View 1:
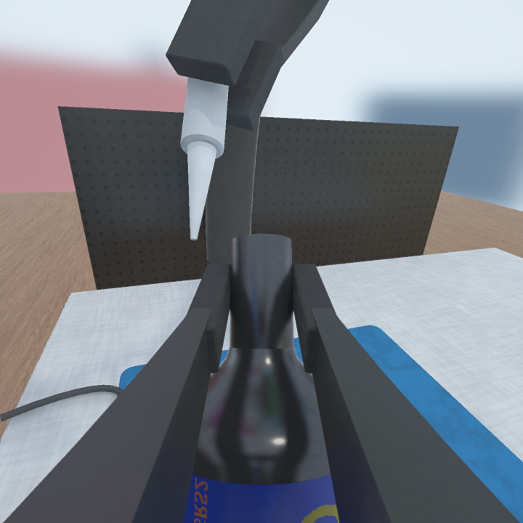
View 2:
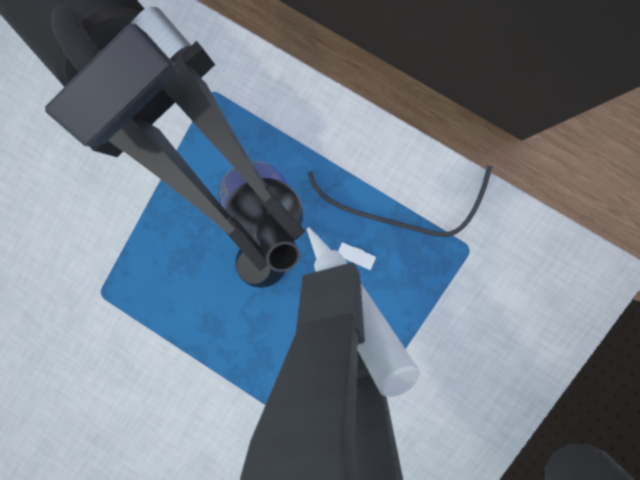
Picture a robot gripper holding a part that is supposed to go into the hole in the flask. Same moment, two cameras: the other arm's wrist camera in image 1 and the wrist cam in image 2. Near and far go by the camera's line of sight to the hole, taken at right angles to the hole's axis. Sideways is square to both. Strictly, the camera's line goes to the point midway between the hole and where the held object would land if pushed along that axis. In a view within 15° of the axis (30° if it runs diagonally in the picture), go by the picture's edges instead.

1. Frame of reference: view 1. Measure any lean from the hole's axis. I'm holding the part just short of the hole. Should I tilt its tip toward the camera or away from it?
Away from the camera.
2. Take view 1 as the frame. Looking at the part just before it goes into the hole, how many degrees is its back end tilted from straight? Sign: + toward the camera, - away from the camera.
-3°
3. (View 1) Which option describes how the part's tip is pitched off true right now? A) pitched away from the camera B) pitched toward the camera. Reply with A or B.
B
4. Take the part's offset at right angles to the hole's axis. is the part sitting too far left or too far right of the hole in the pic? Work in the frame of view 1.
too far left
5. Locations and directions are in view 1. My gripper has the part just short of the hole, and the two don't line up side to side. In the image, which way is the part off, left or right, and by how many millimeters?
Left, 23.6 mm
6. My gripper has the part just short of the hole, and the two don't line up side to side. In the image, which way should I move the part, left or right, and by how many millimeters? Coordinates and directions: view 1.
Right, 23.6 mm
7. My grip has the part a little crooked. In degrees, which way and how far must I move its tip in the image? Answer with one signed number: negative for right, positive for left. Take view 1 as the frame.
-3°
